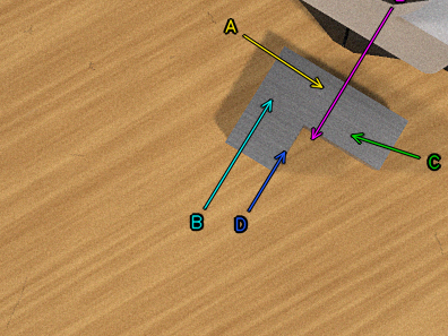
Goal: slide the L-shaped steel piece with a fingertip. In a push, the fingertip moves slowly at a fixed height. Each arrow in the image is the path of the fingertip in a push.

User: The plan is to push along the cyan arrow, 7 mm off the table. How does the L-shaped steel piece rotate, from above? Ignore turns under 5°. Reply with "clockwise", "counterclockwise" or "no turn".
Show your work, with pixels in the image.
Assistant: The push goes from [204, 208] to [270, 100].
In the image, it goes mostly up.
The center of mass is at [312, 116].
The push's line passes left of the center of mass.
Pushing up, left of the center of mass, turns it clockwise.
Answer: clockwise
